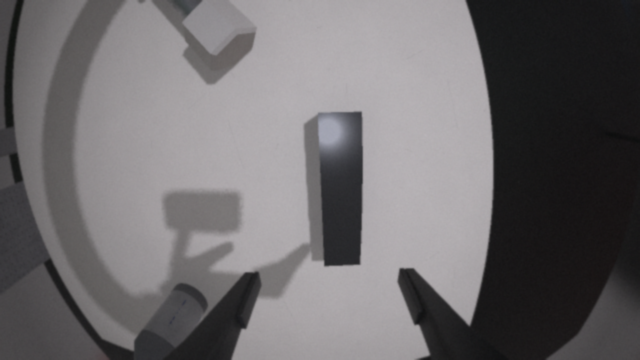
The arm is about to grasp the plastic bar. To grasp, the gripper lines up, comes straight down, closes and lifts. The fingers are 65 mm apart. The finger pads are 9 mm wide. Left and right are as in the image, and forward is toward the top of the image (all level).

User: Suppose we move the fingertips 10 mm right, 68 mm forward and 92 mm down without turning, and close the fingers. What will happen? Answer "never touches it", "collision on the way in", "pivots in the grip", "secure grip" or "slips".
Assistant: secure grip

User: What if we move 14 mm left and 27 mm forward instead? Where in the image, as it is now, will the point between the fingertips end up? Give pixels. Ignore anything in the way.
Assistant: (296, 228)

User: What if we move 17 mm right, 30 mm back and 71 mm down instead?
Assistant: (348, 251)
